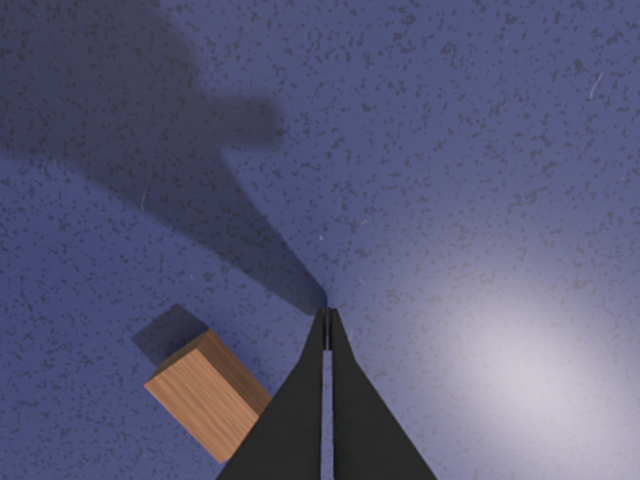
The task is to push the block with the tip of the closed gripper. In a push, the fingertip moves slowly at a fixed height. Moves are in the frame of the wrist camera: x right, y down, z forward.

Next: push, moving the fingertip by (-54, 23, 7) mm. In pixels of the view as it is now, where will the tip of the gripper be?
(196, 371)

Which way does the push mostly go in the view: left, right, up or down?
left

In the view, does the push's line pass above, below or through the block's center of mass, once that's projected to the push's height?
Above it

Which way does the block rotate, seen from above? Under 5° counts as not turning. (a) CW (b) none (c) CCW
c
